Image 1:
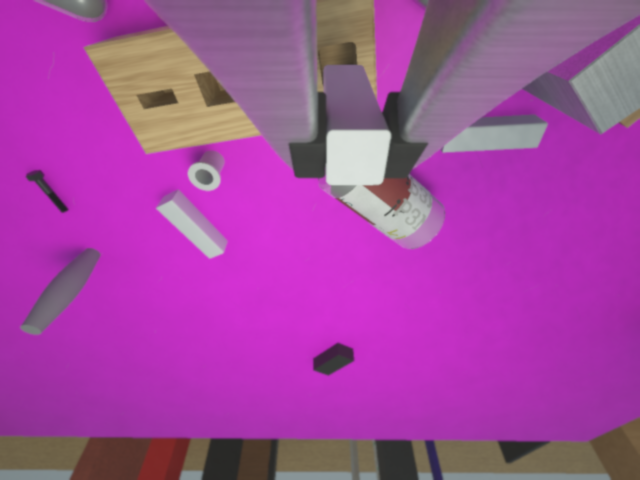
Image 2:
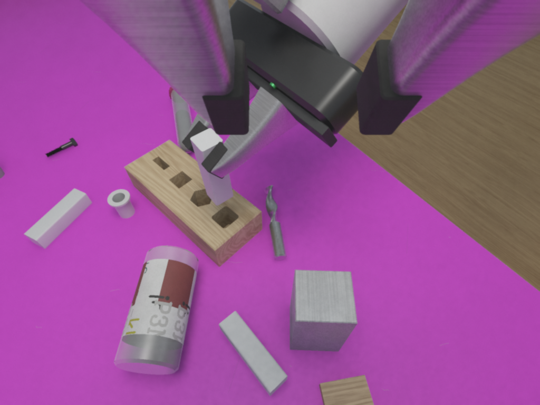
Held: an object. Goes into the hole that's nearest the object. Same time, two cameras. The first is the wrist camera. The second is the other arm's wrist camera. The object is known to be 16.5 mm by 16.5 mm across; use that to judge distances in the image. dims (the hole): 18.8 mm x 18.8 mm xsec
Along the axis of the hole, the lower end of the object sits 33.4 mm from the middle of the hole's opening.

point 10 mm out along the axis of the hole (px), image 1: [339, 71]
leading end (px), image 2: [220, 194]
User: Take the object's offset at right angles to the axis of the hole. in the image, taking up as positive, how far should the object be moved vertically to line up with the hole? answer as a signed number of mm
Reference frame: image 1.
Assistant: +0.9 mm
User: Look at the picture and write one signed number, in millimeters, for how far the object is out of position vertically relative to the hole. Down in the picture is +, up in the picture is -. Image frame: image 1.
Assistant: +0.9 mm
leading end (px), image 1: [343, 87]
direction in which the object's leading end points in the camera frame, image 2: [0.03, 0.58, 0.81]
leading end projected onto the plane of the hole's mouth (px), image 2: [224, 217]
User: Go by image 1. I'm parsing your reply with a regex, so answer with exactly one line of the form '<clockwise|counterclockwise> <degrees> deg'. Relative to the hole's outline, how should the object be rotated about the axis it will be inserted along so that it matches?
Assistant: counterclockwise 9.2 deg
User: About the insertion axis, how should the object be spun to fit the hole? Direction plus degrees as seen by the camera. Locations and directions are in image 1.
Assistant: CCW 9.2°
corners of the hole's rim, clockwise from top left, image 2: [210, 217], [225, 205], [239, 216], [224, 229]
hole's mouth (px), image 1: [338, 66]
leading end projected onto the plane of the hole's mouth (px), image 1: [339, 68]
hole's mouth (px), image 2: [225, 217]
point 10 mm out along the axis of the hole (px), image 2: [223, 210]
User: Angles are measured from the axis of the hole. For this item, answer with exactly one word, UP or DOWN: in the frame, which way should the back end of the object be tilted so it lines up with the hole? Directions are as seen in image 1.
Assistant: UP
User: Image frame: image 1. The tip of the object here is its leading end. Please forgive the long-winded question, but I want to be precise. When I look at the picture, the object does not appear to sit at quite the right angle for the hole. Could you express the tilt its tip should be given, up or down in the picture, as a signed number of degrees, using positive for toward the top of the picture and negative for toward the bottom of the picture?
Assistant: -2.2°
